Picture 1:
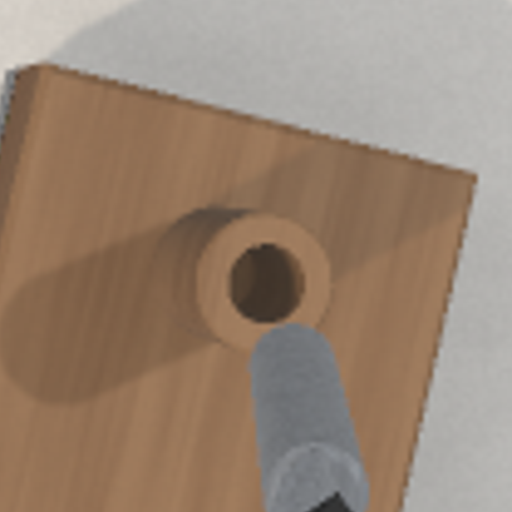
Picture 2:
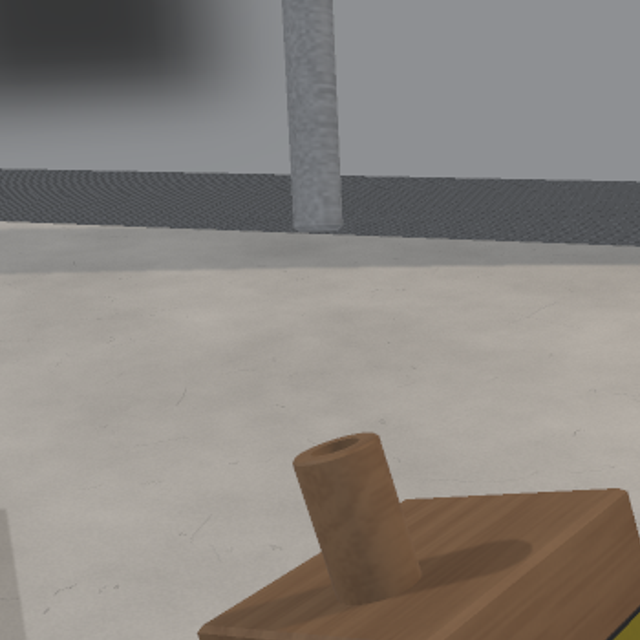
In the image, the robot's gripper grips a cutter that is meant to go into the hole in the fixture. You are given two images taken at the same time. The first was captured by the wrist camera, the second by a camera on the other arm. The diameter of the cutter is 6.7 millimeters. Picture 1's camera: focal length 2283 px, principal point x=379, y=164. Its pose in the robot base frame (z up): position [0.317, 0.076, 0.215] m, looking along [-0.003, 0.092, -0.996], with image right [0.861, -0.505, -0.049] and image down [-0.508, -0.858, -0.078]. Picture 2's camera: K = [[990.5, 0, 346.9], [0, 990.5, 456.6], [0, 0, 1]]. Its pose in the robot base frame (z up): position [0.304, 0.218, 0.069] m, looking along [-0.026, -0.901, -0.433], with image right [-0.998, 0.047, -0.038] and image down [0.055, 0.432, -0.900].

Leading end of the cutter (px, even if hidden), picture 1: x=292, y=364
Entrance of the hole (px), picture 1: x=266, y=284
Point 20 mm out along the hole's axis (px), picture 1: x=325, y=297
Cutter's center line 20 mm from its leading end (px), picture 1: x=305, y=434
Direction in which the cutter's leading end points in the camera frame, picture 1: [-0.08, -0.15, 0.98]
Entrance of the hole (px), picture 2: x=334, y=446
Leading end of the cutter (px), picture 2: x=318, y=231
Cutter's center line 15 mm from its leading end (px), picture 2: x=312, y=116
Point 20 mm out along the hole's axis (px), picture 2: x=291, y=310
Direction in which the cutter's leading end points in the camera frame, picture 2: [0.05, 0.98, 0.18]
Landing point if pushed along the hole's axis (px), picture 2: x=380, y=431
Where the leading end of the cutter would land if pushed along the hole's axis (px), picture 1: x=210, y=335
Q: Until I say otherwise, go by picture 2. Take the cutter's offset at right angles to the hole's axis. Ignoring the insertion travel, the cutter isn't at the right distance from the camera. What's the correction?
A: Bring it closer to the camera.
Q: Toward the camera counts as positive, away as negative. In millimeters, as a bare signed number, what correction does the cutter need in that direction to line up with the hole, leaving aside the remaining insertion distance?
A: 1.1
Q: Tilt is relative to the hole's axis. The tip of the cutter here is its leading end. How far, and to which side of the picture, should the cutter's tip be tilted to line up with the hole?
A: 15° to the right
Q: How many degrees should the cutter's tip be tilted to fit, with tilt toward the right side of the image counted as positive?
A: 15°
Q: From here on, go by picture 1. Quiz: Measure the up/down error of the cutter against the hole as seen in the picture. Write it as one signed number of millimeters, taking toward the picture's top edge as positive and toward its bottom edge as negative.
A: -4.5 mm
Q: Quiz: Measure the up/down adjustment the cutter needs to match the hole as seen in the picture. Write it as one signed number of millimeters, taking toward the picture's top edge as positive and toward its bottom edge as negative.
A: +4.5 mm
